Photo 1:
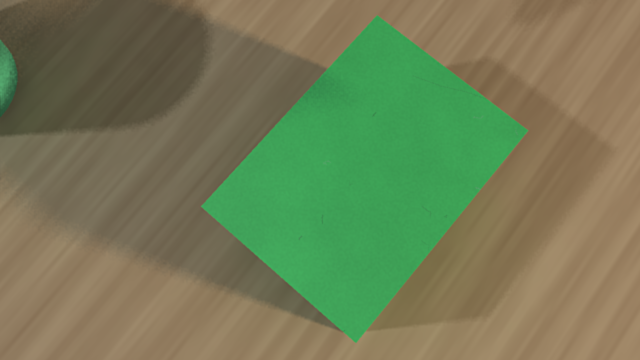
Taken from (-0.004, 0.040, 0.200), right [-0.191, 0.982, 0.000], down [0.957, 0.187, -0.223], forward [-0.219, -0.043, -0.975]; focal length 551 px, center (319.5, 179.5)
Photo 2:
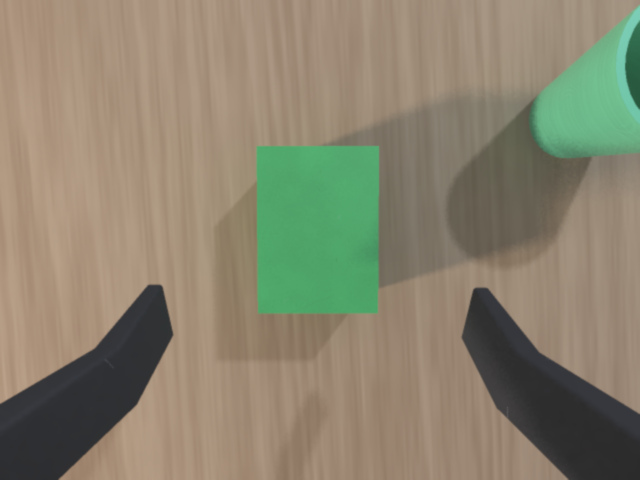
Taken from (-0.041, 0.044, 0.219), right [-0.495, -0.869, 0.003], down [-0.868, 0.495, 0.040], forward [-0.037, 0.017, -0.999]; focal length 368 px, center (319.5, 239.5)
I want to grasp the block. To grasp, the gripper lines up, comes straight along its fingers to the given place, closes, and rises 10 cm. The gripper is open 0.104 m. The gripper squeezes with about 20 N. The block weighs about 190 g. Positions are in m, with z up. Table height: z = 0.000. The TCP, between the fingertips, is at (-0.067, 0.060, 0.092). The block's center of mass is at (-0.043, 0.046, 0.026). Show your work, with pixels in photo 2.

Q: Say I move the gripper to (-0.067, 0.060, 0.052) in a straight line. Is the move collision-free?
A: Path of the gripper's tip: (317, 313) to (318, 292)
Height above the table: 0.092 m to 0.052 m
Nothing is in the way.
Answer: Yes.
